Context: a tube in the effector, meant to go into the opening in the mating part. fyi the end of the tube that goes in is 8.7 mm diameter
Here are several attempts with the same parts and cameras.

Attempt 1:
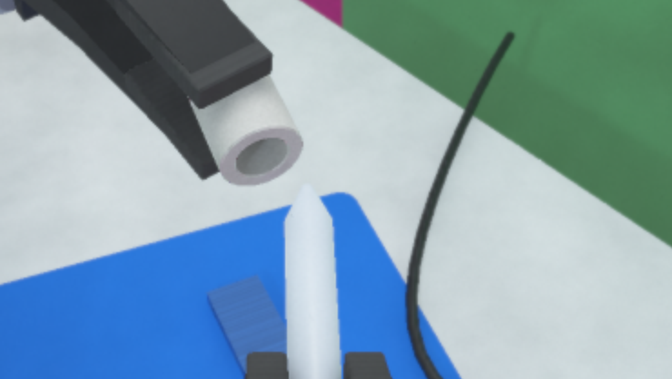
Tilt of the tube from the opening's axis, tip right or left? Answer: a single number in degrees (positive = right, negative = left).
+19
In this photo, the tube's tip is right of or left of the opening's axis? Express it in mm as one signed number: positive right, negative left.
+5.4

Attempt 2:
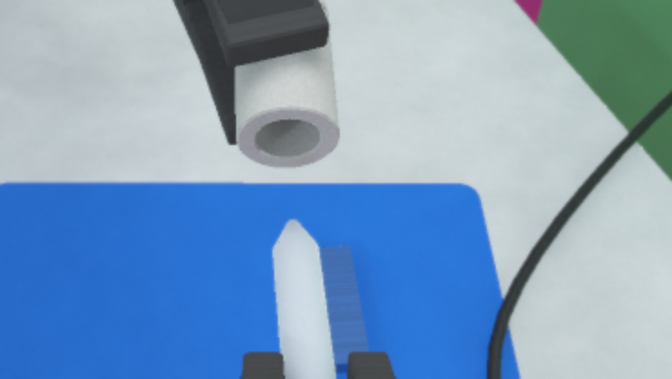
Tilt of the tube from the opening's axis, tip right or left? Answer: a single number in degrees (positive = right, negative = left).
-2
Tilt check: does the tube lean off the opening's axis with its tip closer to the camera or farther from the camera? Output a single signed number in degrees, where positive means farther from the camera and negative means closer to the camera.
+17

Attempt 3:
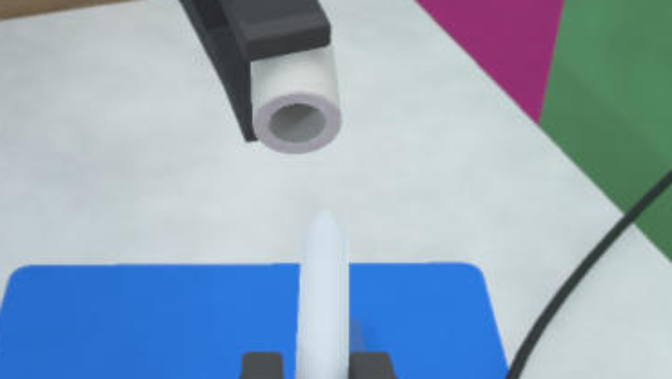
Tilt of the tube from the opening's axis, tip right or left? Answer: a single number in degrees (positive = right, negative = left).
+5
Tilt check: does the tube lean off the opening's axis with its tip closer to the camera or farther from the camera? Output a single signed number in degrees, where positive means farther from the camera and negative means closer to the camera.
+6
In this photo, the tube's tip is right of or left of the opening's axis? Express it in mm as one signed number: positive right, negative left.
+4.0

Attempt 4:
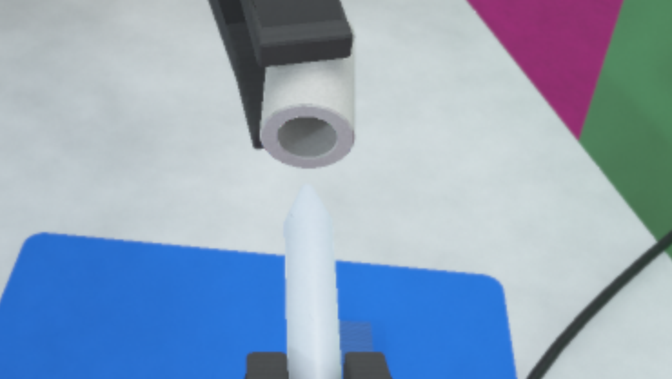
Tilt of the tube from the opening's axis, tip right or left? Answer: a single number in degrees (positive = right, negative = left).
-4
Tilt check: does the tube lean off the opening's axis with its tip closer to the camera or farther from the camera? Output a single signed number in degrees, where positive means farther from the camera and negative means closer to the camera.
-4
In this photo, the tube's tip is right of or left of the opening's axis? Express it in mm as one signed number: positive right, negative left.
+0.5

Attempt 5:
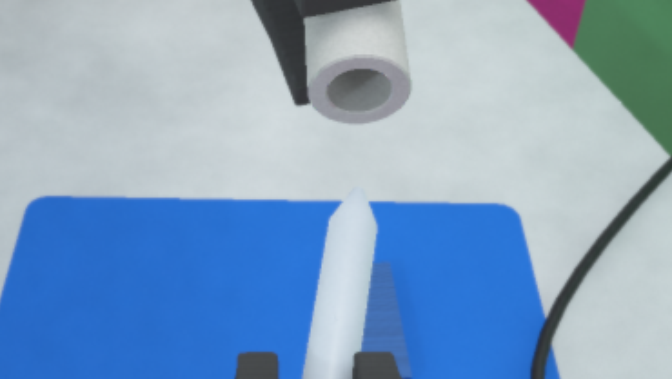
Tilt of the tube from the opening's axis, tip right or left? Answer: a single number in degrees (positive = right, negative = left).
+11
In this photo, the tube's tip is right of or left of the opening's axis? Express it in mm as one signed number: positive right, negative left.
-1.7

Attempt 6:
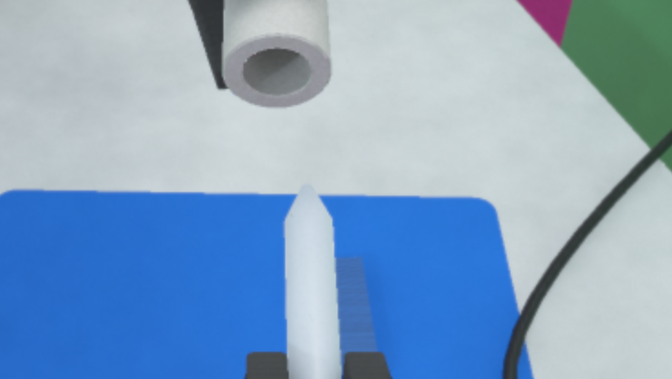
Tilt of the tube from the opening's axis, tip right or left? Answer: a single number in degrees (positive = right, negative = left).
0
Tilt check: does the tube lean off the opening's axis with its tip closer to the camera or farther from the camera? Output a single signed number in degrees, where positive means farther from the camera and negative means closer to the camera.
0
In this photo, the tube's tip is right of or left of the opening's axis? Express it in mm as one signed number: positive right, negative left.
+4.7
